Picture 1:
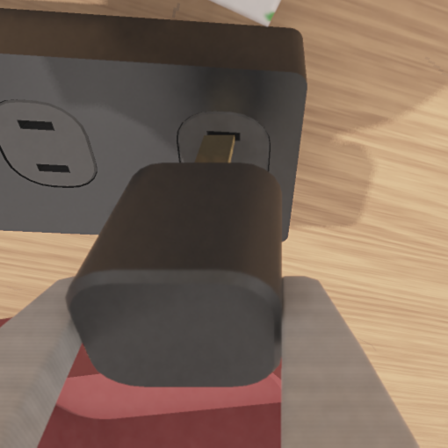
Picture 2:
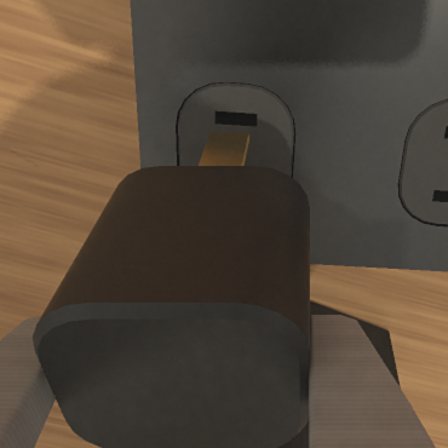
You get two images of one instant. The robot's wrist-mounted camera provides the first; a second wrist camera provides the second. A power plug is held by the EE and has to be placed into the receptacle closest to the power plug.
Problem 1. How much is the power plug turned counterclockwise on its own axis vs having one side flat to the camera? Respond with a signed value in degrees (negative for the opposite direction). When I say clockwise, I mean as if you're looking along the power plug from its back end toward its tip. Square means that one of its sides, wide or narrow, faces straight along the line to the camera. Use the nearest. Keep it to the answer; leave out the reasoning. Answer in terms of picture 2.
16
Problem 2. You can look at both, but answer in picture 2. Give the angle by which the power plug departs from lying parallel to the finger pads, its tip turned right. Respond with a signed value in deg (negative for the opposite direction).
0
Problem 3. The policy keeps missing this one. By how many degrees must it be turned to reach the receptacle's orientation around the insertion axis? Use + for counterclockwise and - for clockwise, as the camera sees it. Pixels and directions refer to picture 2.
-4°
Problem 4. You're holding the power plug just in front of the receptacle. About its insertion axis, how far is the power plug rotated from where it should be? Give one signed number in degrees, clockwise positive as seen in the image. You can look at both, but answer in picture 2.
-4°
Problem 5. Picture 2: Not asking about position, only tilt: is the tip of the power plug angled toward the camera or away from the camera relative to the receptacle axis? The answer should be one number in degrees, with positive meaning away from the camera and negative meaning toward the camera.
-7
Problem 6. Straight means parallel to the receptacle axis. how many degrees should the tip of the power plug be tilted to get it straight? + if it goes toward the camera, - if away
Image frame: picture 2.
-7°
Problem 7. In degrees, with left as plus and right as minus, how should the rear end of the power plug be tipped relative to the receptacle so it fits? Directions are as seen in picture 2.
+2°
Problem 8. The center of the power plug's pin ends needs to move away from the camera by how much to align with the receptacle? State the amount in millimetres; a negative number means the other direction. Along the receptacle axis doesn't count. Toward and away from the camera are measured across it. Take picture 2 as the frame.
-1
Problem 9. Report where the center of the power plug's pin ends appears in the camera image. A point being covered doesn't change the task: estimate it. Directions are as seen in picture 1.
(222, 161)
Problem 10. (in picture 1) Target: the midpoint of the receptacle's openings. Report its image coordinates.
(224, 157)
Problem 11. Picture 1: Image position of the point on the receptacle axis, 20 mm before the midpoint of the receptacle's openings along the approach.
(209, 232)
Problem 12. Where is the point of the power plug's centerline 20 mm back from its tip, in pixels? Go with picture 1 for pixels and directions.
(205, 231)
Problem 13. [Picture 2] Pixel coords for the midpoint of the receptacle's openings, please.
(235, 152)
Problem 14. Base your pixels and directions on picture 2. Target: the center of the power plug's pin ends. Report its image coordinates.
(233, 166)
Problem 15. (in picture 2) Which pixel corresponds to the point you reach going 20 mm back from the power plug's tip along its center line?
(211, 254)
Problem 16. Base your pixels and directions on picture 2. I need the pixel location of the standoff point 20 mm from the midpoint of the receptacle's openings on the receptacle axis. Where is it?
(213, 218)
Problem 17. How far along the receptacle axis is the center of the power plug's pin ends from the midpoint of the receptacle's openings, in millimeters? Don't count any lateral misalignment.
3 mm
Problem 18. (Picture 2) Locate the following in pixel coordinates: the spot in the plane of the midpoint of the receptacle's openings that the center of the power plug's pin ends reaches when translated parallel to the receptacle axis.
(235, 158)
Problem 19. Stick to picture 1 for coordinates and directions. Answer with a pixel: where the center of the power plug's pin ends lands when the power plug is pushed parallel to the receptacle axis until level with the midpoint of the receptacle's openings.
(223, 153)
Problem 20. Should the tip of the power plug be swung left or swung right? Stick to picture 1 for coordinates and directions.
It should be swung left.
